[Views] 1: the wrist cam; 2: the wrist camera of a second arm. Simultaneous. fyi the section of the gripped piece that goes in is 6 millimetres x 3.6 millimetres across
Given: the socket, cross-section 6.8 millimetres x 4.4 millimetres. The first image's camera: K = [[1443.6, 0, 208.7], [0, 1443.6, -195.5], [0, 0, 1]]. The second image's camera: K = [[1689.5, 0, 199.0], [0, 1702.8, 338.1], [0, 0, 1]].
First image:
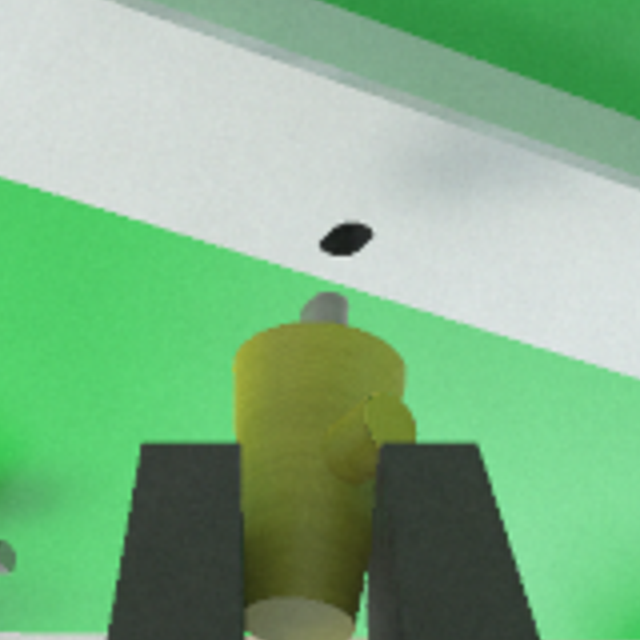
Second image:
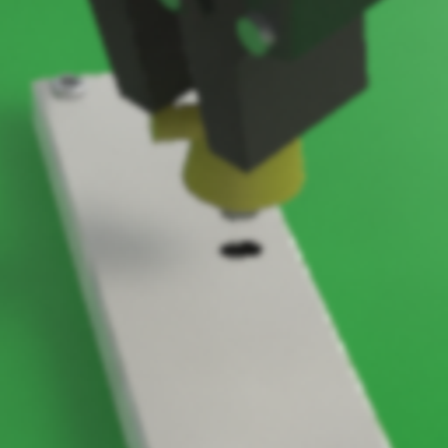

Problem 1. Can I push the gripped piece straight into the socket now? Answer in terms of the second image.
Not yet. Tilt the gripped piece's tail end 6 degrees away from the camera, pivoting on its tip. Move the gripped piece 3.7 mm away from the camera. Then push it straight in.
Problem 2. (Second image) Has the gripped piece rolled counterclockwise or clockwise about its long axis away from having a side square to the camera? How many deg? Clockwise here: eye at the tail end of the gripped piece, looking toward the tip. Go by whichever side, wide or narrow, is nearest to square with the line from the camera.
Can't tell exactly from this view: probably between 7 degrees counterclockwise and 42 degrees counterclockwise. A closer look or another angle would help.
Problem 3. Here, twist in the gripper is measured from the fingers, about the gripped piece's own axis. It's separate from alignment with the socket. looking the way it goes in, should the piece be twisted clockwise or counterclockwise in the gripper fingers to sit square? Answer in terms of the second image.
counterclockwise
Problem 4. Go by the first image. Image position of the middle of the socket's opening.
[346, 239]
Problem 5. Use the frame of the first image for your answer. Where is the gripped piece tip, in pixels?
[324, 306]
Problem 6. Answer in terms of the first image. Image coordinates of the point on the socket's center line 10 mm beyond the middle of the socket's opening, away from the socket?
[347, 330]
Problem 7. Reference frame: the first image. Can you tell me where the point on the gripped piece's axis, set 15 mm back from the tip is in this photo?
[311, 456]
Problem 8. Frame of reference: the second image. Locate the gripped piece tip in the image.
[239, 212]
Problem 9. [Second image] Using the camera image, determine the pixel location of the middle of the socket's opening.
[240, 249]
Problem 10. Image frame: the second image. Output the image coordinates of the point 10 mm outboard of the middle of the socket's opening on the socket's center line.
[244, 193]
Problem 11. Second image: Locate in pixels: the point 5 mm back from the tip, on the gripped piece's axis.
[241, 185]
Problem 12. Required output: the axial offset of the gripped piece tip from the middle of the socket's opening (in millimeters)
9.2
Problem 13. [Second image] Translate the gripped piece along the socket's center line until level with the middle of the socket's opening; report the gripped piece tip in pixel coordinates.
[236, 264]
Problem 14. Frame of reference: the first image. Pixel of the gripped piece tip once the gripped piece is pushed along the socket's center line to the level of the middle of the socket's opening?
[324, 223]
